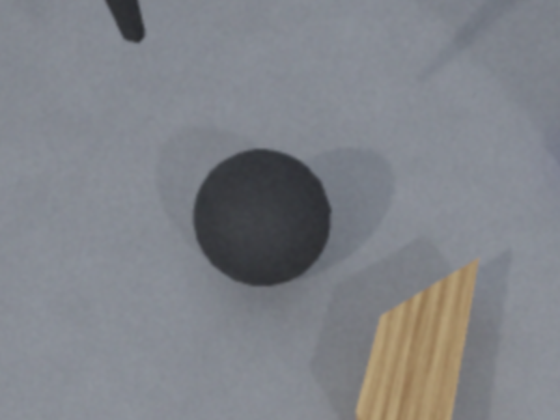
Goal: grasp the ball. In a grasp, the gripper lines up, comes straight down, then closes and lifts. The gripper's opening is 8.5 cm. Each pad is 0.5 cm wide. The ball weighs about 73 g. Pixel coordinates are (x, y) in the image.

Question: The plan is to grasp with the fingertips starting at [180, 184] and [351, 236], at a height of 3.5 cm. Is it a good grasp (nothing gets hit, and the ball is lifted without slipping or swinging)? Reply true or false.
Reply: true
